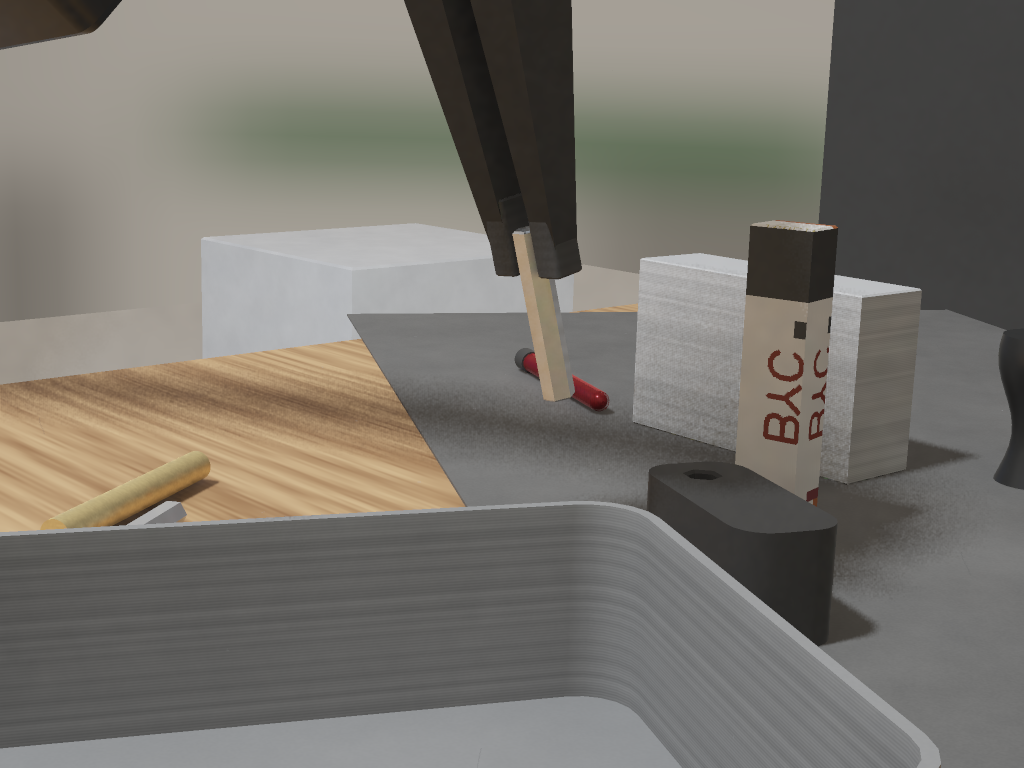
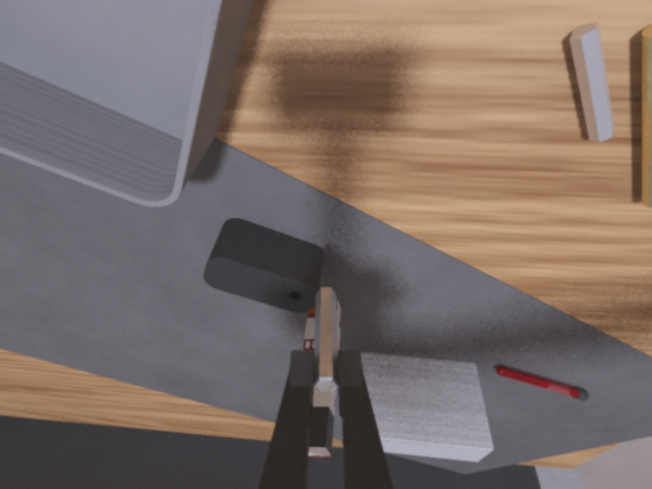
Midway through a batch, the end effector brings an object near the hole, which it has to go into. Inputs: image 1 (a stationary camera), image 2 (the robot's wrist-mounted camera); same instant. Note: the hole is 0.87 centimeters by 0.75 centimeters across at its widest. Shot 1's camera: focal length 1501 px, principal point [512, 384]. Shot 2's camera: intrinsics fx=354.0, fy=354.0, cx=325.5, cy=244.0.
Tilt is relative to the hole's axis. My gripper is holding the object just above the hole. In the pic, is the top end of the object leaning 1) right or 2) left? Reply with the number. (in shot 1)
2
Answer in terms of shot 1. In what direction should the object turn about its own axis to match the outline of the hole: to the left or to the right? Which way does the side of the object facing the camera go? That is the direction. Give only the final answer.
Left
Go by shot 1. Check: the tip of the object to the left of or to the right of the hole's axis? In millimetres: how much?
Left, 37.3 mm
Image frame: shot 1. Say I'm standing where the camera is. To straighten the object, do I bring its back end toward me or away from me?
Away
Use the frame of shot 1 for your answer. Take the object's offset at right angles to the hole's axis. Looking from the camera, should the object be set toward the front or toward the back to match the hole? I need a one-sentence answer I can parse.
It should be set toward the back.
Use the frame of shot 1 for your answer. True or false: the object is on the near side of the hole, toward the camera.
True
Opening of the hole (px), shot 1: [702, 474]
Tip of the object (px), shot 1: [559, 397]
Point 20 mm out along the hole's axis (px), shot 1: [707, 399]
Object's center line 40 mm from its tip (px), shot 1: [531, 242]
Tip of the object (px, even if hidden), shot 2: [325, 293]
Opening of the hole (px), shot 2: [295, 297]
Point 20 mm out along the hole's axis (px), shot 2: [289, 330]
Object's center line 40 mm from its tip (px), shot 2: [325, 376]
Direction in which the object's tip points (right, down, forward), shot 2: [0.00, -0.56, 0.83]
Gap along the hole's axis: 21.6 mm
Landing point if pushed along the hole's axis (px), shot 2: [330, 255]
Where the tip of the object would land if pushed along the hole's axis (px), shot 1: [556, 480]
